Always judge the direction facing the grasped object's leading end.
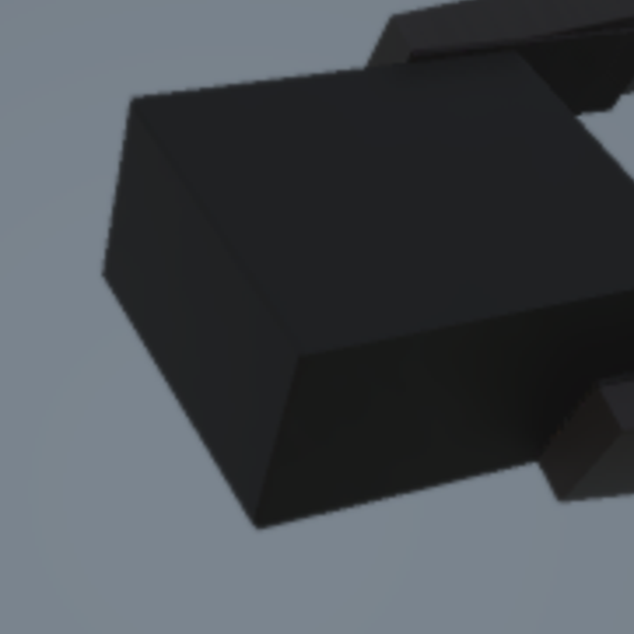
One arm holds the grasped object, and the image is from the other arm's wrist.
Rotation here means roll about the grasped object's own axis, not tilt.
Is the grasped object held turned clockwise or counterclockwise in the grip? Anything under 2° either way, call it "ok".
counterclockwise
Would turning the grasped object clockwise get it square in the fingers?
yes
